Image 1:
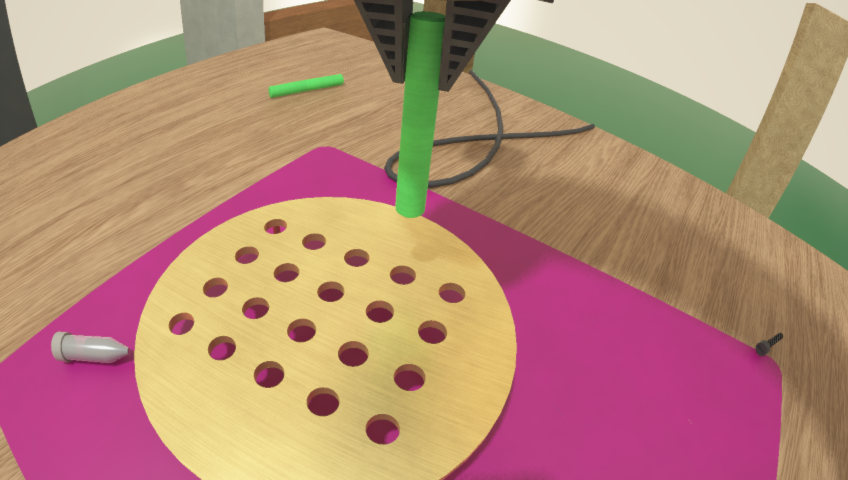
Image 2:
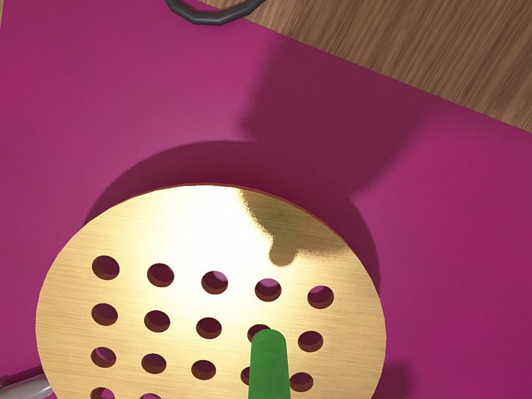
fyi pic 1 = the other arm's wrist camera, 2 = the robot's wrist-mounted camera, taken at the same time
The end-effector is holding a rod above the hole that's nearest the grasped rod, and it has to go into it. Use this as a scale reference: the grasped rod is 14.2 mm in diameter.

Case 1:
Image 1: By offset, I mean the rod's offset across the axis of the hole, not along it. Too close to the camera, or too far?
Too far.

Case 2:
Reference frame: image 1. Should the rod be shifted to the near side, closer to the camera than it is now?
Yes
